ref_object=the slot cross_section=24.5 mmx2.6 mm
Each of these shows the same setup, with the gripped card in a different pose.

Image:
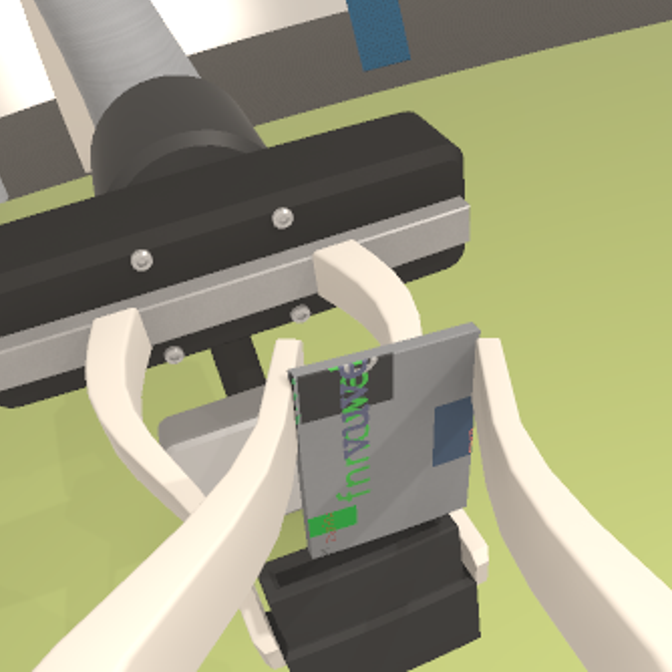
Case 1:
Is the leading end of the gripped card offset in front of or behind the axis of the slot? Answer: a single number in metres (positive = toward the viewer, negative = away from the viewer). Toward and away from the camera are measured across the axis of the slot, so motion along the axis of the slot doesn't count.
-0.0008
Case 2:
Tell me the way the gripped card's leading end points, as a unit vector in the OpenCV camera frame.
[0.00, 0.93, 0.37]

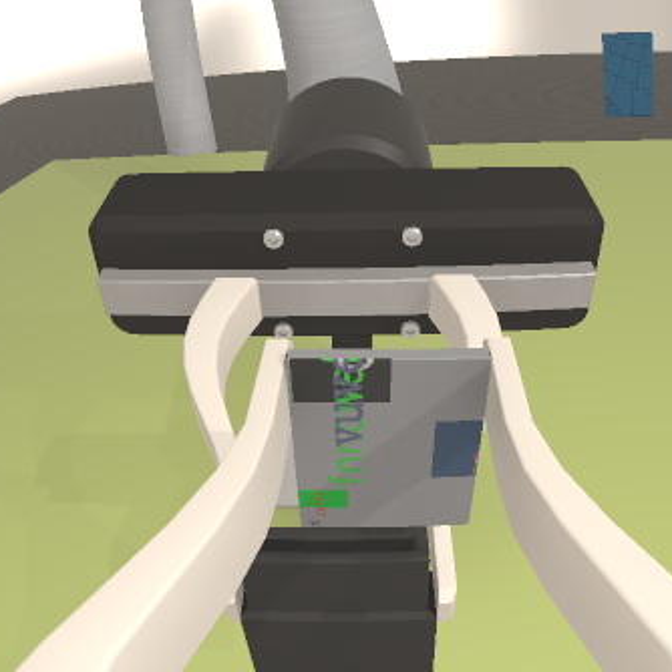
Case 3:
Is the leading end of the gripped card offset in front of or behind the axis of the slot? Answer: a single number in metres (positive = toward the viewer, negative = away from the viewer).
0.0030
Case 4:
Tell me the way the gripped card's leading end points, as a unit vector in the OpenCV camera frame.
[-0.02, 0.90, 0.43]

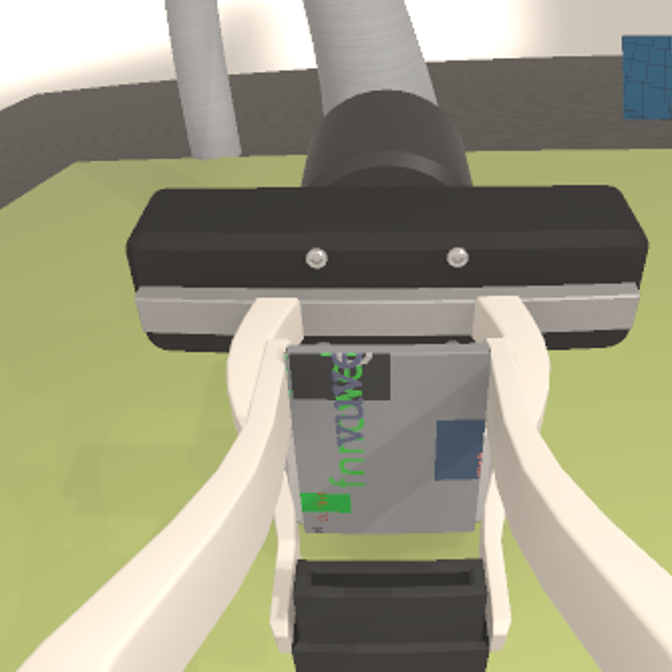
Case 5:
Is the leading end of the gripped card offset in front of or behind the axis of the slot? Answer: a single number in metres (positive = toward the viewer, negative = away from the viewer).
0.0000
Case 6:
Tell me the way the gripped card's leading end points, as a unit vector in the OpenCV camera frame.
[0.00, 0.93, 0.37]

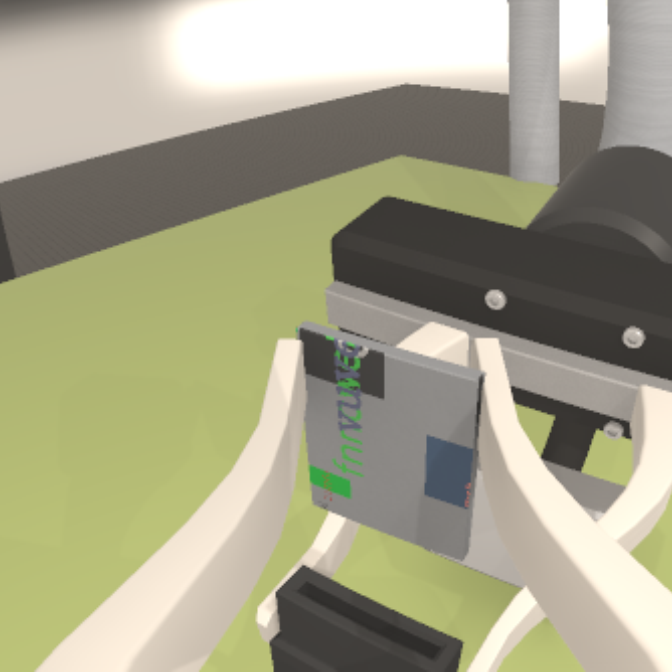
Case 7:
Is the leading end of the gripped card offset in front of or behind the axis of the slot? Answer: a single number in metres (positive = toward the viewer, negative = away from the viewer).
-0.0047
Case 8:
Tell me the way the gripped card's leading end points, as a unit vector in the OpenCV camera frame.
[0.00, 0.93, 0.37]

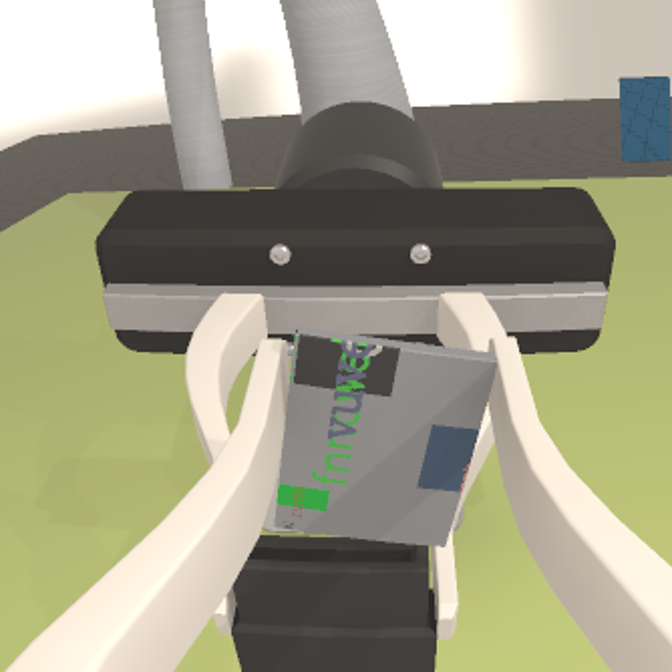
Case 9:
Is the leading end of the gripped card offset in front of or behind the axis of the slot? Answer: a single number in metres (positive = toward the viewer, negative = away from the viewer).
0.0027
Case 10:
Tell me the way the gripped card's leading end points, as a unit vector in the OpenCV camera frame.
[-0.16, 0.94, 0.30]

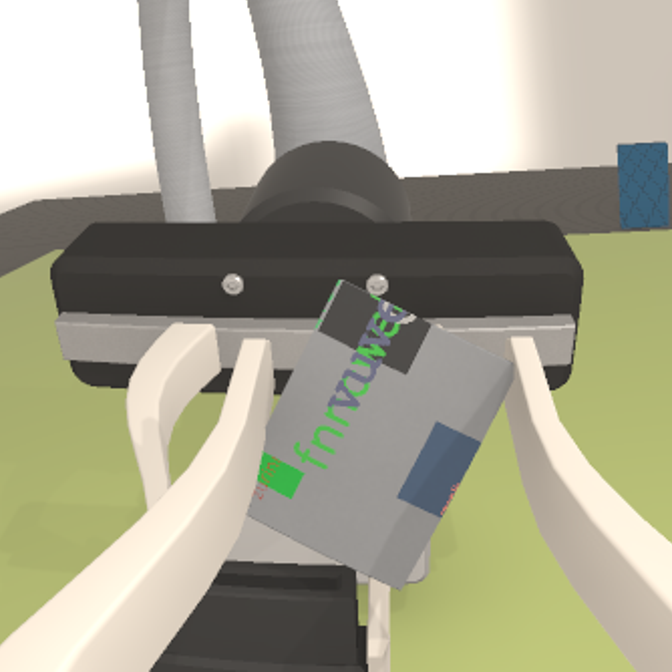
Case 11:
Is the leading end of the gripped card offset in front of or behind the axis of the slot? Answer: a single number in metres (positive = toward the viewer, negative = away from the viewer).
0.0050
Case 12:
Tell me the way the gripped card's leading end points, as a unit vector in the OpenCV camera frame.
[-0.44, 0.89, -0.12]

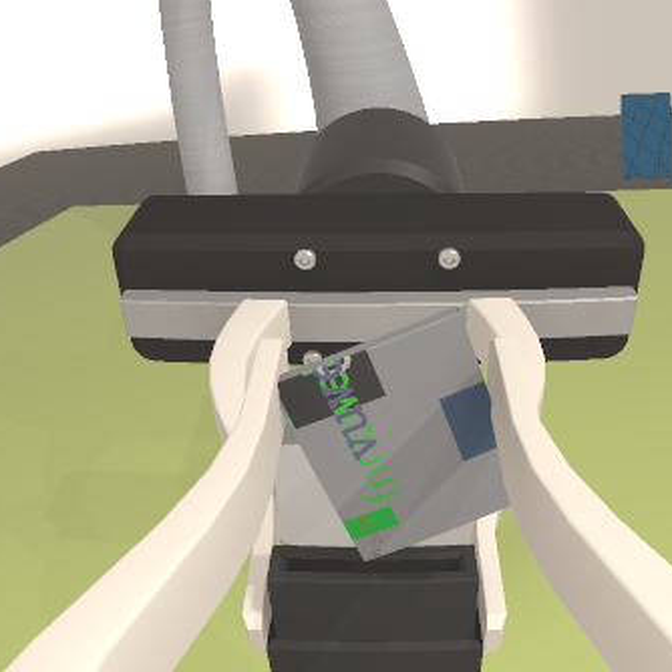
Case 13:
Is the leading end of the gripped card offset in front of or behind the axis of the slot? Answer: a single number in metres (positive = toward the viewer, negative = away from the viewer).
-0.0024
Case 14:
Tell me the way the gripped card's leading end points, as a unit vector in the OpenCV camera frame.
[0.33, 0.90, 0.29]
